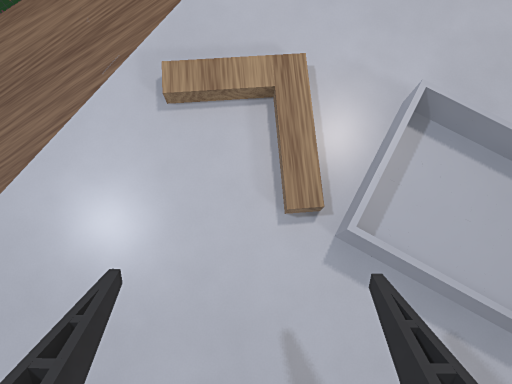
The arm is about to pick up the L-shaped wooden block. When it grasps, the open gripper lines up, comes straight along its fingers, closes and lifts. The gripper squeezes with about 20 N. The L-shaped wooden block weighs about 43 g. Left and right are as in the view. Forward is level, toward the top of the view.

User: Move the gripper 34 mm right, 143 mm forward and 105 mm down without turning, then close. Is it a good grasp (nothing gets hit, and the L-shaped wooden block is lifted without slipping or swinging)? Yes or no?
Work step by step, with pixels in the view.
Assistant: Open fingertips: (238, 59) and (357, 63)
Their height above the table: 24 mm
Way in: clear.
Between the pads: nothing. They close 7 mm short of it.
Answer: No
